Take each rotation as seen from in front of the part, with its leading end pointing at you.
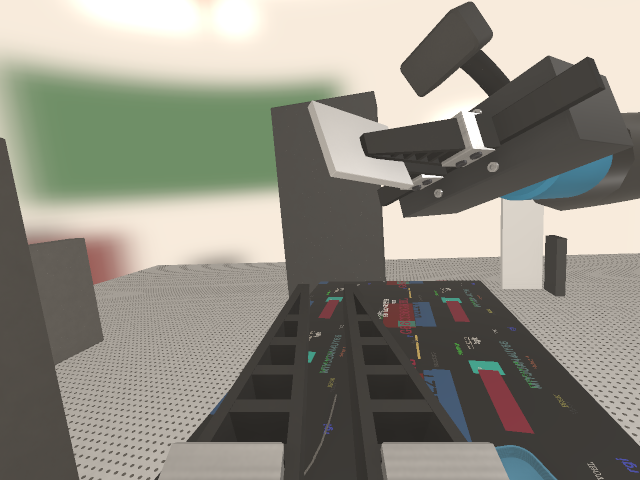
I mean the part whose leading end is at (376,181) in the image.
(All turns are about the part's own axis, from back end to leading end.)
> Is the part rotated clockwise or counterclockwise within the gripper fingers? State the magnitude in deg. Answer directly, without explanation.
9° clockwise
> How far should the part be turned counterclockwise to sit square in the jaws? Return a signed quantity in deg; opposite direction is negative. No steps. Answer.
9
